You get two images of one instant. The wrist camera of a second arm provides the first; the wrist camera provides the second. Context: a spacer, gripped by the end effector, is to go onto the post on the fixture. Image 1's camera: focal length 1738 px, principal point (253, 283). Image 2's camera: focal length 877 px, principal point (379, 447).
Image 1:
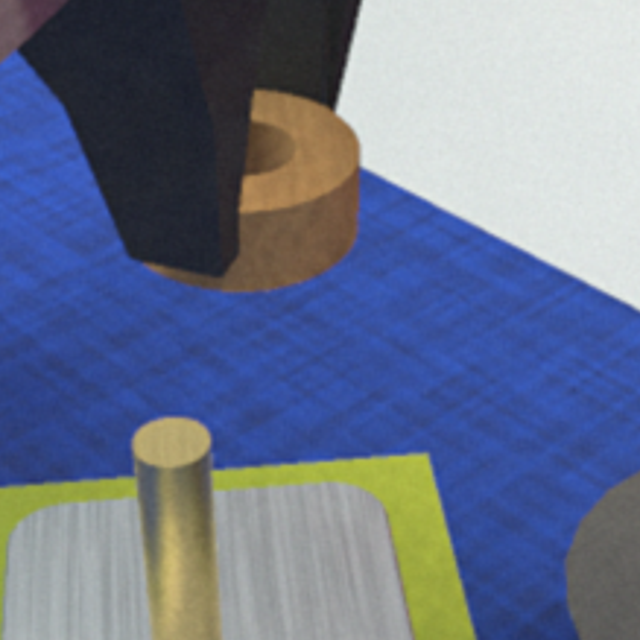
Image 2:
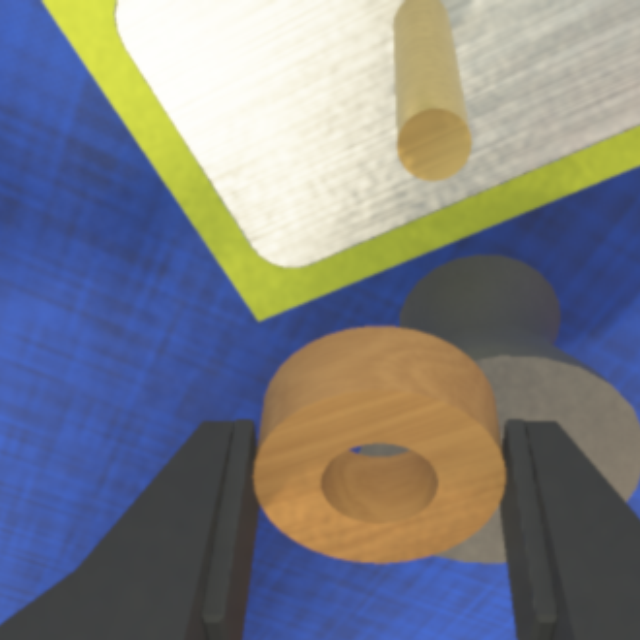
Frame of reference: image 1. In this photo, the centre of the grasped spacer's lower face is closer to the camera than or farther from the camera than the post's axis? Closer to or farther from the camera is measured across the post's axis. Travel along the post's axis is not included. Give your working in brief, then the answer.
Image 1: leading end at (240, 226), post at (171, 441)
Image 2: leading end at (379, 418), post at (434, 145)
Let g be the gap along the axis, d the offset away from image 1's camera, and s the offset to the right in image 1
s ≈ 10.2 mm
In image 1 it looks 23.7 mm out along the axis: 0.78 g + 0.63 d - 0.02 s = 23.7
In image 2 it looks -9.5 mm across the axis (right is positive): 0.96 d + 0.27 s = -9.5
Solving: g = 41.0 mm, d = -12.8 mm
=> Closer

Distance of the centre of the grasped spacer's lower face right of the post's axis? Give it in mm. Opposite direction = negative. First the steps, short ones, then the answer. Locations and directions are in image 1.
Leading end at (240, 226), post at (171, 441)
Gap along the axis ≈ 41.1 mm
Pushed straight on, it lands at (253, 499)
Its miss has a component of 78.4 px right
Scale that way ≈ 7.68 px/mm
Offset = 78.4 / 7.68 = 10.2 mm
=> 10.2

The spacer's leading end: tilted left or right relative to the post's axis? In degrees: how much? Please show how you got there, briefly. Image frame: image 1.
Leading end at (240, 226)
10 mm back along its center line: (240, 150)
If it were straight, that would be at (237, 150)
The difference has a component of 2.9 px right
At about 9.02 px/mm, that's 2.9 / 9.02 = 0.3 mm
Its back end leans asin(0.3 / 10) = 2° that way, so its leading end points left
=> 2 degrees left
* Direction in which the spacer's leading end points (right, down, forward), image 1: [0.00, 0.82, 0.57]
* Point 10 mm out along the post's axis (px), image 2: (437, 178)
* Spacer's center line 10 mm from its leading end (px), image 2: (379, 482)
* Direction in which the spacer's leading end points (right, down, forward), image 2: [0.00, -0.70, 0.71]
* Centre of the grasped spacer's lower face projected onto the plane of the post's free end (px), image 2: (379, 240)
